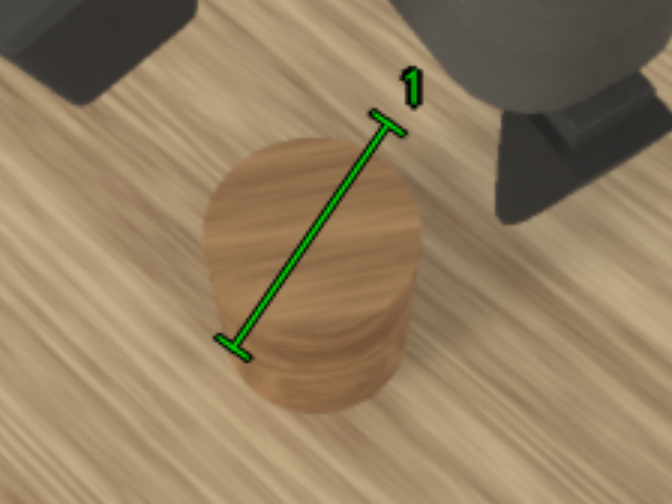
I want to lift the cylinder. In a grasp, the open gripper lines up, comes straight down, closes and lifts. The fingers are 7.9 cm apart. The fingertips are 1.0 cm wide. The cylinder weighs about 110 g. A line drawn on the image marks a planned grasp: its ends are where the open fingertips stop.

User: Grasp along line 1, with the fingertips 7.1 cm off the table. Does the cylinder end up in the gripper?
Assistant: No
